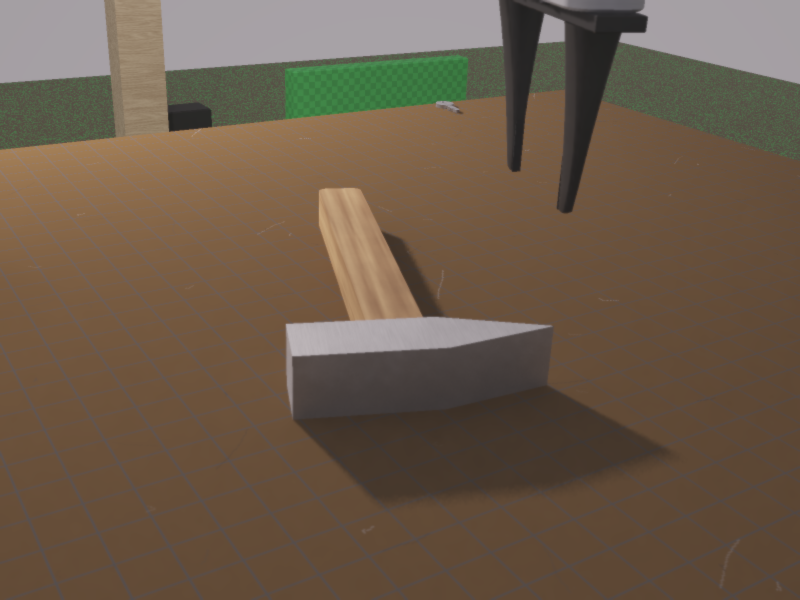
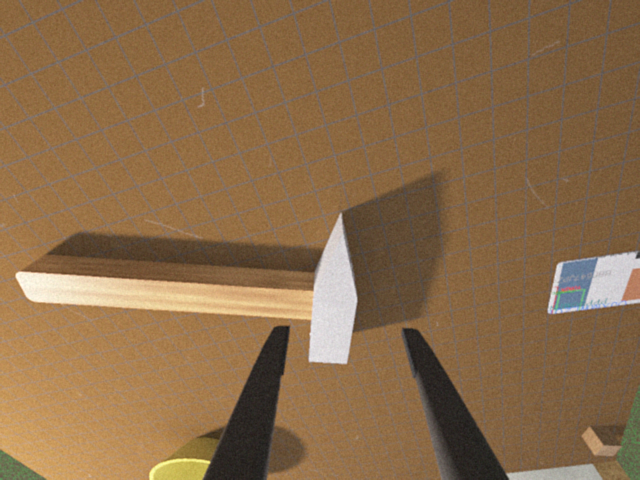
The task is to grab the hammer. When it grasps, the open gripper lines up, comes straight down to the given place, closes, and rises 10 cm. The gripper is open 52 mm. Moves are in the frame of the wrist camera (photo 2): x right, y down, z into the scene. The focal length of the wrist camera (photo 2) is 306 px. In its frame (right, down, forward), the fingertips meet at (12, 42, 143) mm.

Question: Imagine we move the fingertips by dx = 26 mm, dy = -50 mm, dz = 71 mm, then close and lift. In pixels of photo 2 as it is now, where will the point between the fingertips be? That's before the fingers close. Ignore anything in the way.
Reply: (374, 227)

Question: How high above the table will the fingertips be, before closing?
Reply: 11 mm

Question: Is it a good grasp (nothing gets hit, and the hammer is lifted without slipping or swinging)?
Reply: No
